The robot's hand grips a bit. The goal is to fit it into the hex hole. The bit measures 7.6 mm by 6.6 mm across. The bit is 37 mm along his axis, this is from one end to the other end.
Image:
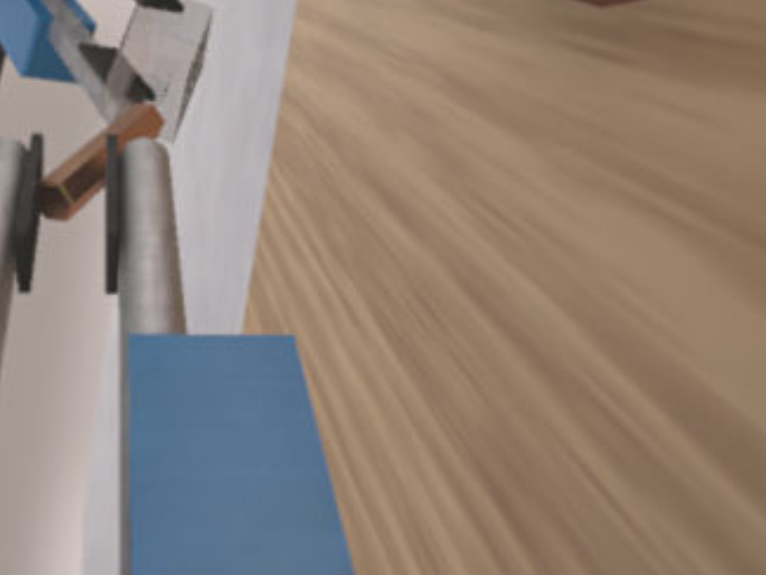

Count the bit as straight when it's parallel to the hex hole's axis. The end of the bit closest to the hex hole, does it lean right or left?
It leans right.
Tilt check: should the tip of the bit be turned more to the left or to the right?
left
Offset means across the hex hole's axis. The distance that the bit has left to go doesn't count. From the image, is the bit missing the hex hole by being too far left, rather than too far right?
No
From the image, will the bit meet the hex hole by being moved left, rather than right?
Yes
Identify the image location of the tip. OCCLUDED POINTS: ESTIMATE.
[147, 119]
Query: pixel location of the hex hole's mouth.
[147, 92]
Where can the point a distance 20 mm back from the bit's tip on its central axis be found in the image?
[100, 160]
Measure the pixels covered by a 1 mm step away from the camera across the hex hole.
4.5
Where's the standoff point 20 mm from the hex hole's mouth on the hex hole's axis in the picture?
[134, 137]
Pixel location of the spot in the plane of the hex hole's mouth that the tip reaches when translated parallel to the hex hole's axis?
[155, 93]
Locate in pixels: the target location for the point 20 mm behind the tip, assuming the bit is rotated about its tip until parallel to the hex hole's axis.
[133, 170]
